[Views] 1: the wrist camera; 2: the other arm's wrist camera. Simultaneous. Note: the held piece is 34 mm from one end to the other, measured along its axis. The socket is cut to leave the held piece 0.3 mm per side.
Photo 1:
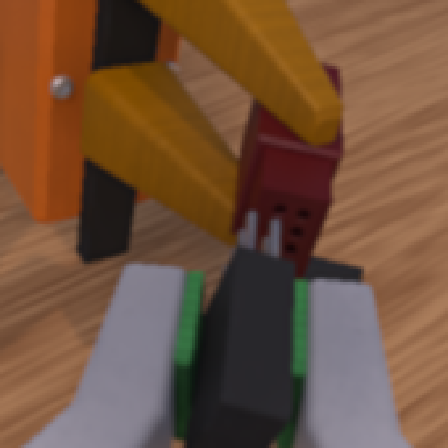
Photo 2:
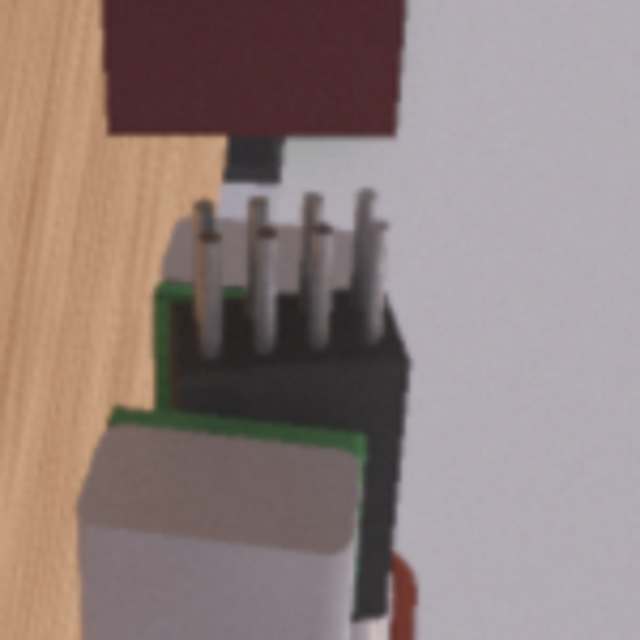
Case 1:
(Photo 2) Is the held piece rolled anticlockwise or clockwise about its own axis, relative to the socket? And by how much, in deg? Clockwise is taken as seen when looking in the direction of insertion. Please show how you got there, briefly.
Across its tip, its midline runs from (198, 221) to (380, 208)
Matched to the socket, that would run from (197, 214) to (382, 215)
So it's rolled about 7° clockwise
Final answer: clockwise, 7 degrees
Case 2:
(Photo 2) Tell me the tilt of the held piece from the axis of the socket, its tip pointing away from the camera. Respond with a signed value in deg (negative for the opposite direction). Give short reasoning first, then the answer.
Tip at (290, 214)
10 mm back along its center line: (286, 339)
If it were straight, that would be at (286, 339)
The difference has a component of 0.0 px nearer to the camera
At about 9.7 px/mm, that's 0.0 / 9.7 = 0.0 mm
Its tail end leans asin(0.0 / 10) = 0° that way
Final answer: 0
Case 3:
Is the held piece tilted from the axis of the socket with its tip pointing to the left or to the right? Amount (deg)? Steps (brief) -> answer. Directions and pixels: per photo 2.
Tip at (290, 214)
10 mm back along its center line: (286, 339)
If it were straight, that would be at (286, 339)
The difference has a component of 0.0 px to the right
At about 15.08 px/mm, that's 0.0 / 15.08 = 0.0 mm
Its tail end leans asin(0.0 / 10) = 0° that way
Final answer: 0 degrees
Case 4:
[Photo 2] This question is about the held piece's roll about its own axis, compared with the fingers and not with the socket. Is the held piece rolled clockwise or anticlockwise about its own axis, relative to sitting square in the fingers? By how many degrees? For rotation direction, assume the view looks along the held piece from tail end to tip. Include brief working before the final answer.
Across its tip, its midline runs from (198, 221) to (380, 208)
Square in the fingers, that would run from (199, 206) to (382, 223)
So it's rolled about 17° clockwise
Final answer: clockwise, 17 degrees
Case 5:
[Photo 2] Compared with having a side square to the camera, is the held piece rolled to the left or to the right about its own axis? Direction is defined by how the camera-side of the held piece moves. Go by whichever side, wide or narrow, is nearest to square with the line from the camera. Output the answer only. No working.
right
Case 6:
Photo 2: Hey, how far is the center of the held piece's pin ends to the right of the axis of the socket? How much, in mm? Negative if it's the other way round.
2.7
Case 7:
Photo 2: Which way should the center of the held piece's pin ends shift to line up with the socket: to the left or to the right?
left
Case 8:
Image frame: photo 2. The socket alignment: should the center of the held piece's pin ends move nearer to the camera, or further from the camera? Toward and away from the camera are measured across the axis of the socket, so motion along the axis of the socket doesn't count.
further
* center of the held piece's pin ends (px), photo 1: (250, 245)
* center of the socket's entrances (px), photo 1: (282, 239)
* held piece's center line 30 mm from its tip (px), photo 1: (235, 417)
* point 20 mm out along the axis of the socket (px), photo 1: (277, 338)
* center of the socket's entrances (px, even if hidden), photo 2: (251, 94)
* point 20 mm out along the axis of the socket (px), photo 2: (247, 340)
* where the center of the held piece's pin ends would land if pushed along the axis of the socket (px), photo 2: (293, 136)
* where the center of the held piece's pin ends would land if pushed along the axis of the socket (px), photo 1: (252, 219)
